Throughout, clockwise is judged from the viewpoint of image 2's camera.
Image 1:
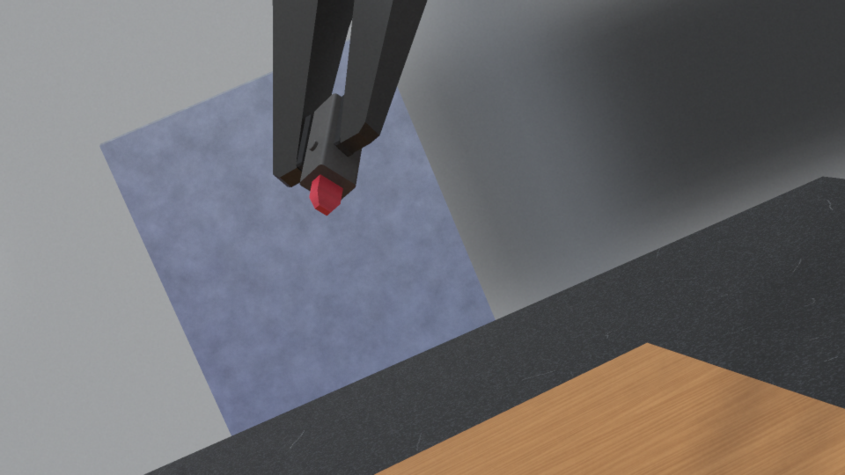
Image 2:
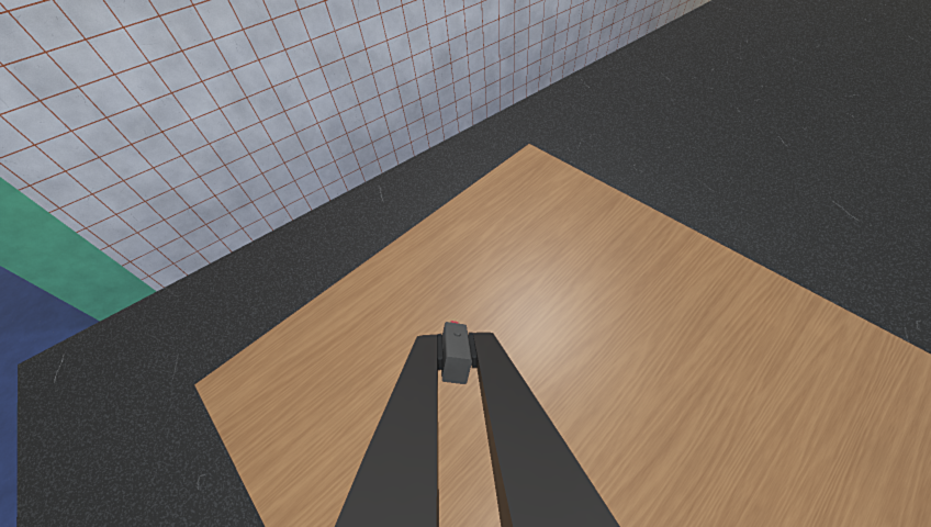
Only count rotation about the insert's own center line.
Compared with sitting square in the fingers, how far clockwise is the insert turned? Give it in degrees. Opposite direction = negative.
12
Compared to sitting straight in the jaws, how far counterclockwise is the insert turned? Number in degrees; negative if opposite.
-12
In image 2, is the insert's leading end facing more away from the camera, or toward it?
Away
